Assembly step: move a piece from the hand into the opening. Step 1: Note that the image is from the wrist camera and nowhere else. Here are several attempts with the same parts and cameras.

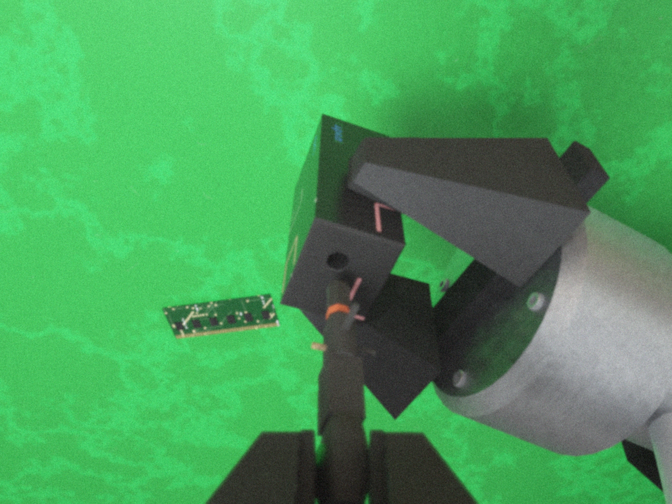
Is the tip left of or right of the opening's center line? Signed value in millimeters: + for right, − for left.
+0.2

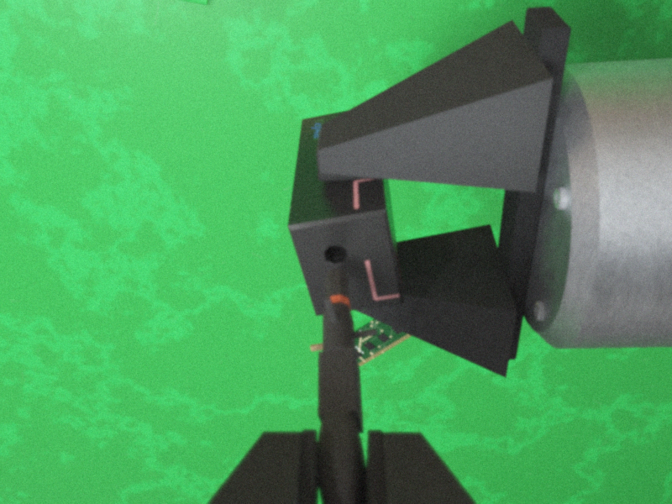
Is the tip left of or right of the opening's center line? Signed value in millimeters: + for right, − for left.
+0.4

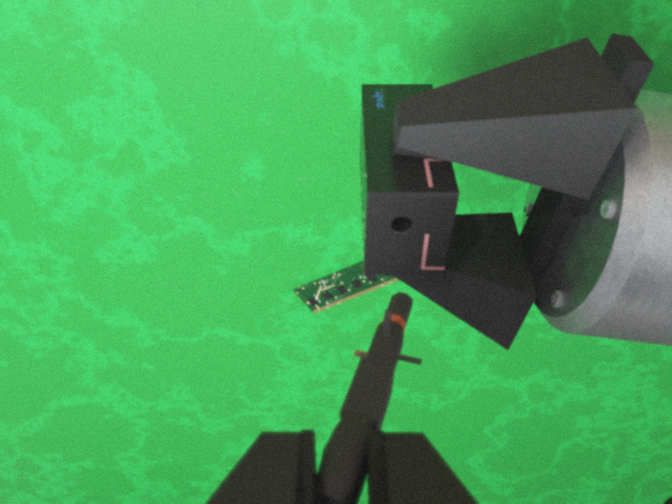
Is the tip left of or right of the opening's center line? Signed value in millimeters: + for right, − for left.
-1.9

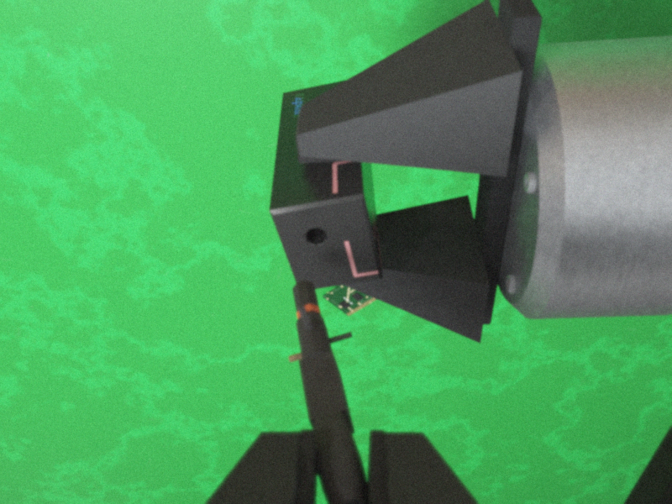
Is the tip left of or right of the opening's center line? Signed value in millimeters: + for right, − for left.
-2.7

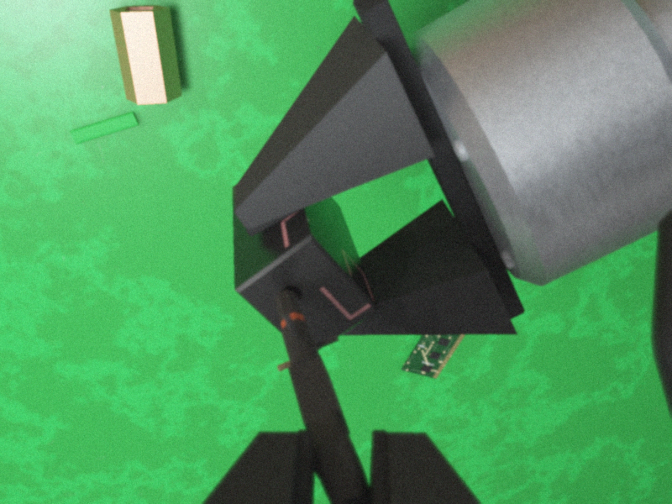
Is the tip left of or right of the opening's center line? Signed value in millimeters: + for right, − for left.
-1.4
